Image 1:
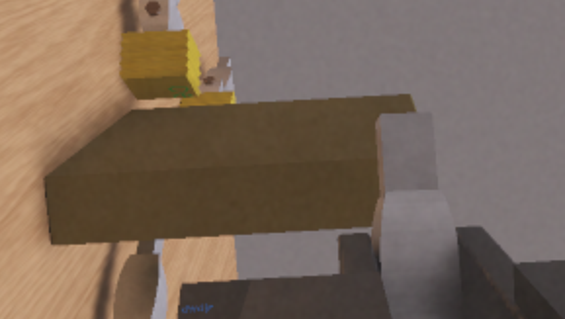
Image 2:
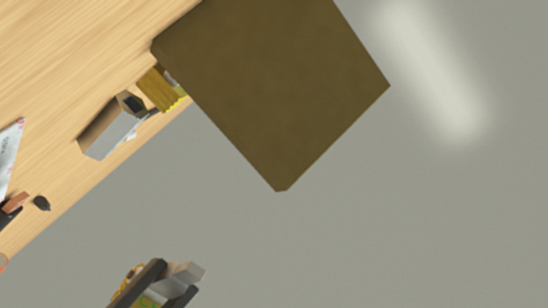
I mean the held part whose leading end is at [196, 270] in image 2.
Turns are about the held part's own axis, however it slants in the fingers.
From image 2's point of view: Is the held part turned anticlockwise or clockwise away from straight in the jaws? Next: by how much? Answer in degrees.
7° anticlockwise
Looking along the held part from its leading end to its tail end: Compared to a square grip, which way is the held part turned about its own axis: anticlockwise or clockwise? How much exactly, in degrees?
7° anticlockwise
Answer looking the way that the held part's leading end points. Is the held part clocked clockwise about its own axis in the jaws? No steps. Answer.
Yes
